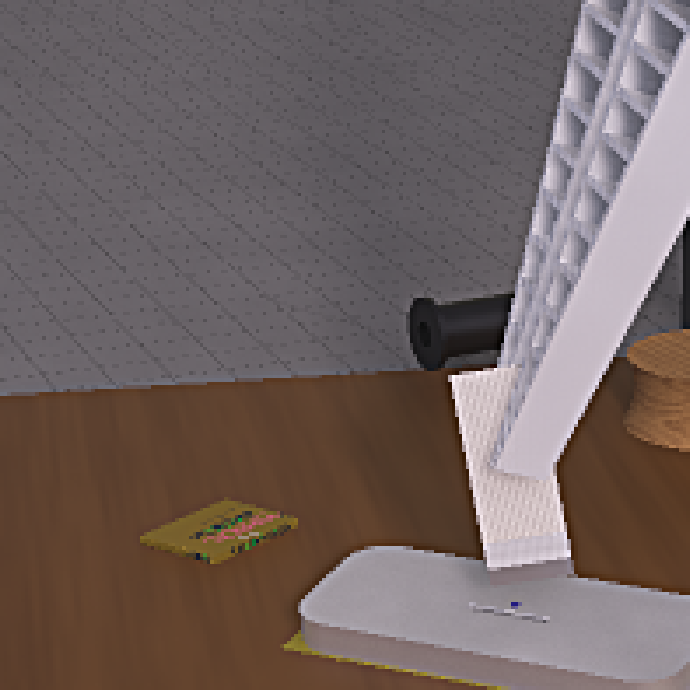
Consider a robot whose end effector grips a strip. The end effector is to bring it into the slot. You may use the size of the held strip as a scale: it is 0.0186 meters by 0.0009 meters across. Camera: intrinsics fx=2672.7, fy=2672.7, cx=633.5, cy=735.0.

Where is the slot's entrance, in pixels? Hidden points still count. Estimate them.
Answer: (507, 613)
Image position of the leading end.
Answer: (532, 579)
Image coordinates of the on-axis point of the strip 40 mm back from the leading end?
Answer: (499, 406)
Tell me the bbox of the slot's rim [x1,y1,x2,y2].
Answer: [467, 604, 548, 622]
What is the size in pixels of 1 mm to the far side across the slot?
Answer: 2.2
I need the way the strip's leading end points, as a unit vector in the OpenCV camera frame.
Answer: [0.17, 0.91, 0.38]
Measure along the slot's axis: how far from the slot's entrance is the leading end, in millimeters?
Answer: 10.0 mm
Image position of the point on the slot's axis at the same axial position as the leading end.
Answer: (504, 574)
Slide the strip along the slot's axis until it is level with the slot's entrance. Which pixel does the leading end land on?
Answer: (535, 619)
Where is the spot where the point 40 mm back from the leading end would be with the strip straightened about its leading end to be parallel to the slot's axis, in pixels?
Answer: (522, 414)
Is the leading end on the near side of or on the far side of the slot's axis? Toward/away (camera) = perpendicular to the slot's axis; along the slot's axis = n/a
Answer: near side
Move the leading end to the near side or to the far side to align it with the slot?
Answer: far side
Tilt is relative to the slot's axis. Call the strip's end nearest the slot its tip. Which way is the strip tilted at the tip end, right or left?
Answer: Right
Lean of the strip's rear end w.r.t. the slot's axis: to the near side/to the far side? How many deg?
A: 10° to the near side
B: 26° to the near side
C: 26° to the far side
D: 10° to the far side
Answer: D
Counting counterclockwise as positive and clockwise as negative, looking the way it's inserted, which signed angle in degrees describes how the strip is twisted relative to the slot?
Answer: 23°
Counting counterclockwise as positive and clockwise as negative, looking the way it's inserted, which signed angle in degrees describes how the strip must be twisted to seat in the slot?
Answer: -23°
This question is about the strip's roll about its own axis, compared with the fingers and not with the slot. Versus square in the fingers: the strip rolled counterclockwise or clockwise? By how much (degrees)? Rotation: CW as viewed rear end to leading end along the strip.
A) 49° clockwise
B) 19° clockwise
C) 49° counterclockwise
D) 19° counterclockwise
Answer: B
